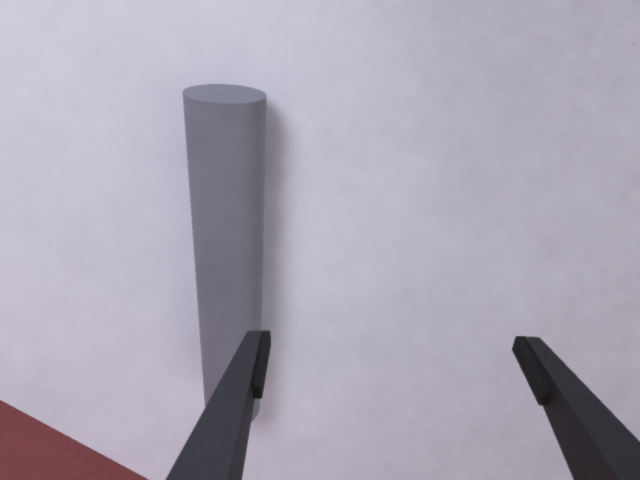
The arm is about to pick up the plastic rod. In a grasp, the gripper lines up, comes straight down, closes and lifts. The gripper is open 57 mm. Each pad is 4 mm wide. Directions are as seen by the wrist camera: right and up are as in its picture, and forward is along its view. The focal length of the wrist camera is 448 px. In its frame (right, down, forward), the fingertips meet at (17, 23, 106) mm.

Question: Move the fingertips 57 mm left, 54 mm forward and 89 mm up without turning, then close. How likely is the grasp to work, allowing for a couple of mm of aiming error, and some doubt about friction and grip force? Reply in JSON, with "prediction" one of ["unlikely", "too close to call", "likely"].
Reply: {"prediction": "unlikely"}
